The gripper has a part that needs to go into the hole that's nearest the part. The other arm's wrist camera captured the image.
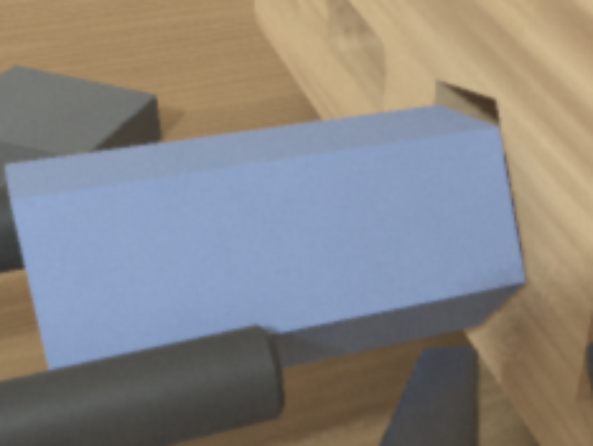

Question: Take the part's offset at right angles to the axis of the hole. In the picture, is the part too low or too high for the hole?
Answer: It's too low in the picture.
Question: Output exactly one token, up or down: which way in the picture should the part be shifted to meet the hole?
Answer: up
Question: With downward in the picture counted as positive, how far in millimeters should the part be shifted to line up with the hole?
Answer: -3.6 mm
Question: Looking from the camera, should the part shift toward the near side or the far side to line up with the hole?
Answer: Far side
